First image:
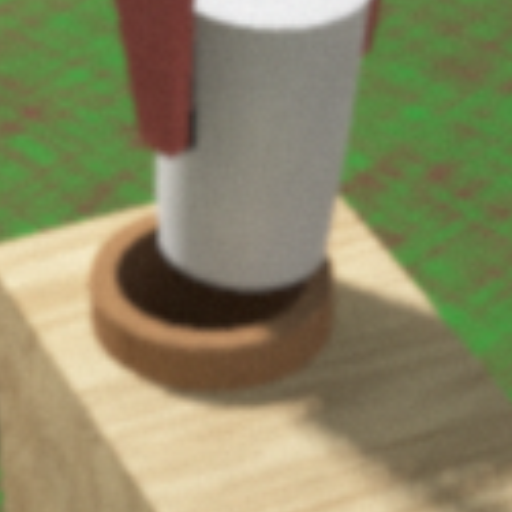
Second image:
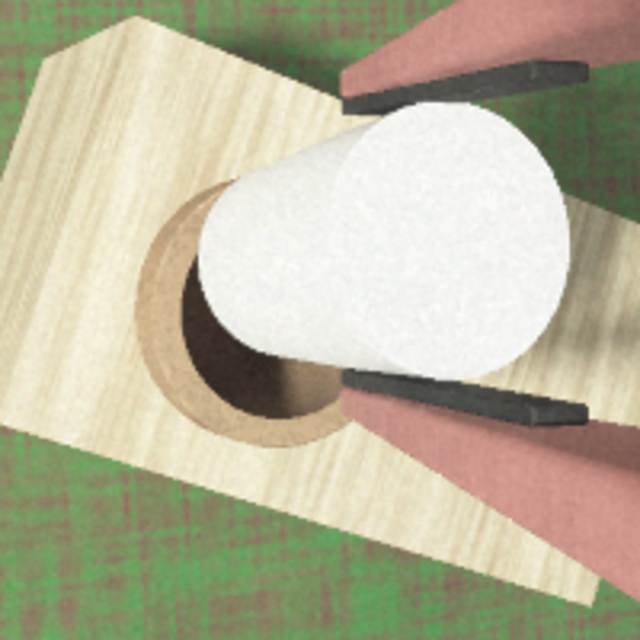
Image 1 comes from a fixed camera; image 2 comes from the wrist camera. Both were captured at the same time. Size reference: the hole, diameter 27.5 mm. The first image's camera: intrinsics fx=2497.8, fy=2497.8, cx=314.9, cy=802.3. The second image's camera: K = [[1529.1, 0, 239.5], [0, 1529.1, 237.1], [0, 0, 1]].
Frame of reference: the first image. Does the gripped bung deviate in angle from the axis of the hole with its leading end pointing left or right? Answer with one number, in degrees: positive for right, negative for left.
-4
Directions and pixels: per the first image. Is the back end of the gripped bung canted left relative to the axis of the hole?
no
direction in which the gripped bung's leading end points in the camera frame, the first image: [-0.09, 0.69, 0.72]
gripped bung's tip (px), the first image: (243, 239)
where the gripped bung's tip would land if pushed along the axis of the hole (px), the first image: (243, 253)
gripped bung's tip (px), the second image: (288, 260)
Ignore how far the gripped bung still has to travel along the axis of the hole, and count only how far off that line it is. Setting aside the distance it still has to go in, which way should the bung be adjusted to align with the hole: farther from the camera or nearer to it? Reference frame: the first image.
Nearer
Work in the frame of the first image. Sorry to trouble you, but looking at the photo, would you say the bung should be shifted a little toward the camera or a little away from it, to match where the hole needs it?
toward
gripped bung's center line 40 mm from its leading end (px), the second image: (447, 240)
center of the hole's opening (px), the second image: (283, 311)
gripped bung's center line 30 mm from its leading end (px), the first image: (258, 47)
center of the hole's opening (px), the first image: (211, 272)
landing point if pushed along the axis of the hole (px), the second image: (281, 260)
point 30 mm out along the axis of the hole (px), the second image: (386, 323)
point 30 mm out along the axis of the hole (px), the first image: (210, 84)
